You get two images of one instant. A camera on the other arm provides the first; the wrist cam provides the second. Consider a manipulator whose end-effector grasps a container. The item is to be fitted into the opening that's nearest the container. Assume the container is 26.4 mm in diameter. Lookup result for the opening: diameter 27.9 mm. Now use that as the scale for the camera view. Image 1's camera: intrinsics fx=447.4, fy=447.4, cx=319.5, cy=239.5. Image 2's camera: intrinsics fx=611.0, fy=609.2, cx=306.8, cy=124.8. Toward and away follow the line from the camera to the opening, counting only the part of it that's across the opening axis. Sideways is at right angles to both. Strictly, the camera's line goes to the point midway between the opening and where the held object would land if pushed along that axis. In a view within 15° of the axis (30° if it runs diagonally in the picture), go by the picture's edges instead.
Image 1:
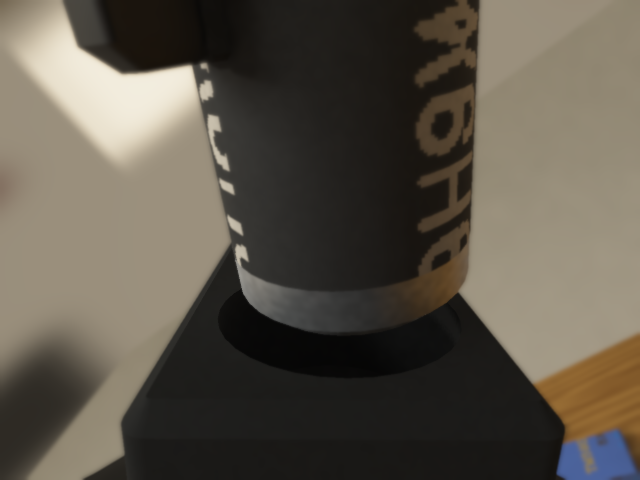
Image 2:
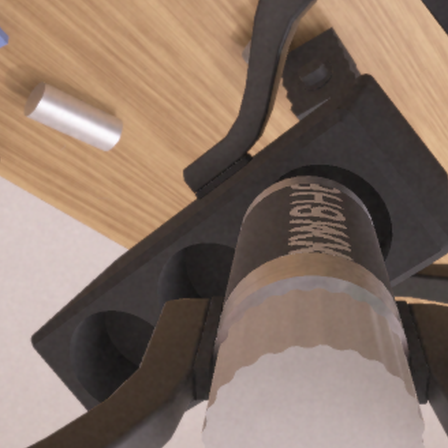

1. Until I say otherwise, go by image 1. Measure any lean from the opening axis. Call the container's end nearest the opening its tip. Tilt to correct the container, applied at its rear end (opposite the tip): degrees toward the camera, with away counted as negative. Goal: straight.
-11°

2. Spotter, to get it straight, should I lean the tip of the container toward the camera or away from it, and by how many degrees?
Toward the camera, 11°

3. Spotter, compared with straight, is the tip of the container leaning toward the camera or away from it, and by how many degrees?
Away from the camera, 11°

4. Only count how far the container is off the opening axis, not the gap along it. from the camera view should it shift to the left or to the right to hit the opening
to the left

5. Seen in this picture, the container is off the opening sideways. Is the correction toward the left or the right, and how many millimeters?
Toward the left, 1.6 mm

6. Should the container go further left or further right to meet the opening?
left

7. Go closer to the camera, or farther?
Closer.

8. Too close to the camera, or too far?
Too far.

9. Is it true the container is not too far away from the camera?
No

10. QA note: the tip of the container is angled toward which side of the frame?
Right

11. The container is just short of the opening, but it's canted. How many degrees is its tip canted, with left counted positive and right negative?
-7°

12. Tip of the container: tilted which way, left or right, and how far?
7° to the right
